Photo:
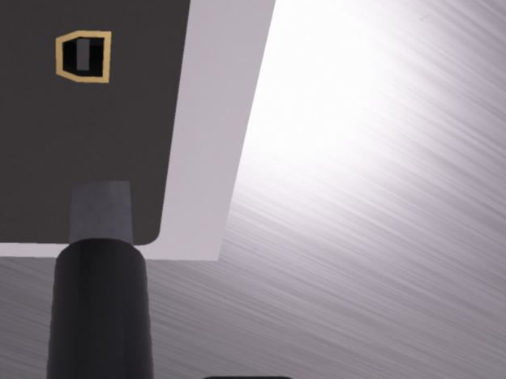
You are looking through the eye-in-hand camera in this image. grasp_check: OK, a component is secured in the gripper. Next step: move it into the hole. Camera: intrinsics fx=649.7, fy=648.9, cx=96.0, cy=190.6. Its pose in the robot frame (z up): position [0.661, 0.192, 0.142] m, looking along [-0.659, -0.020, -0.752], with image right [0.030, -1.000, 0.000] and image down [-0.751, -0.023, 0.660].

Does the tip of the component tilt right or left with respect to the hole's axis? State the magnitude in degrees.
0°

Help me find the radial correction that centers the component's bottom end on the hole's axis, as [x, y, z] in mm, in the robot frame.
[-2.1, 3.0, 0.0]

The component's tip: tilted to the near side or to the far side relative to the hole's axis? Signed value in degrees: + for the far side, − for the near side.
3

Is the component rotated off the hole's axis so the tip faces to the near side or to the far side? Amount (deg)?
far side, 3°

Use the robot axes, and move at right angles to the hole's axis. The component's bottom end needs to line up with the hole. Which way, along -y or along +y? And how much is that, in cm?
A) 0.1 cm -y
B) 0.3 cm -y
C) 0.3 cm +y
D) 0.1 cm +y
C

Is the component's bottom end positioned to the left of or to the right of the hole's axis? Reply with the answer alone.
right

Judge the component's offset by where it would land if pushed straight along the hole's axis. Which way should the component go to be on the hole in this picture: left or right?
left

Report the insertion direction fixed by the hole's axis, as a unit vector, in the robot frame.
[0.00, 0.00, -1.00]

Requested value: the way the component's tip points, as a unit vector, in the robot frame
[-0.06, -0.01, -1.00]

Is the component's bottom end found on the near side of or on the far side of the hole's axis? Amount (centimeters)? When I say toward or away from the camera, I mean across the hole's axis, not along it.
near side, 0.2 cm

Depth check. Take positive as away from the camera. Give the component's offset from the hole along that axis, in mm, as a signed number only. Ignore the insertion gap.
-2

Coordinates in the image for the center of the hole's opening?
(82, 57)

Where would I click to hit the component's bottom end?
(100, 204)

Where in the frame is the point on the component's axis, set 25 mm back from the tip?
(100, 360)

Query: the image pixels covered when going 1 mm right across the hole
5.5

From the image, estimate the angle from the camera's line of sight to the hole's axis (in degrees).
30°

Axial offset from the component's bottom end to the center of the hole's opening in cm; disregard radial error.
4.2 cm

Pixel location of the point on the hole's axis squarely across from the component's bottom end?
(77, 215)

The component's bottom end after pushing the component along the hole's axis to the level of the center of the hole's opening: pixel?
(99, 47)

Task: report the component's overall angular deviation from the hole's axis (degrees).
3°
